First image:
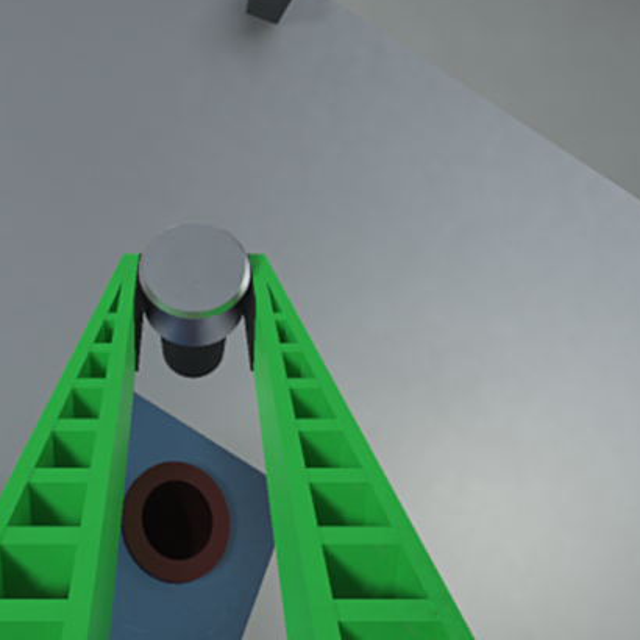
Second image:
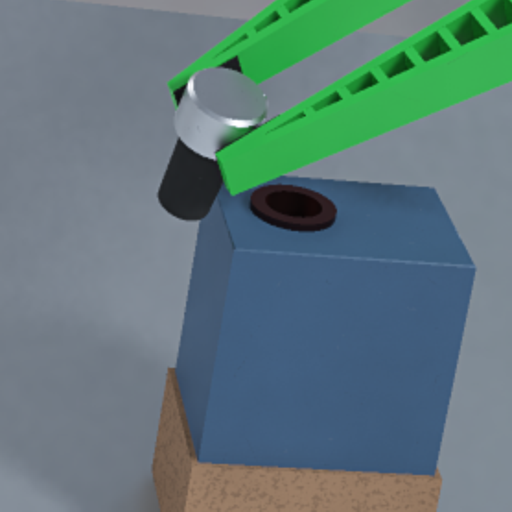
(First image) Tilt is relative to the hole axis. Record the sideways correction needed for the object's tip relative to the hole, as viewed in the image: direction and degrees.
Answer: Left, 19°

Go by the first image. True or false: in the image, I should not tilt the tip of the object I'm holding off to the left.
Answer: False

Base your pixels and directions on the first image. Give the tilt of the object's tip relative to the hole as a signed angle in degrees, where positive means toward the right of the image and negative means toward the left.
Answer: +19°

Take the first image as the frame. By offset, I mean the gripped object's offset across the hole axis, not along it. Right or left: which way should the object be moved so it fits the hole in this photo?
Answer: left

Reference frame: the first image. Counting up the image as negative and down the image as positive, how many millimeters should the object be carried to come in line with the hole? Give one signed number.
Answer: +37 mm

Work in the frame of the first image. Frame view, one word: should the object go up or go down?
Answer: down
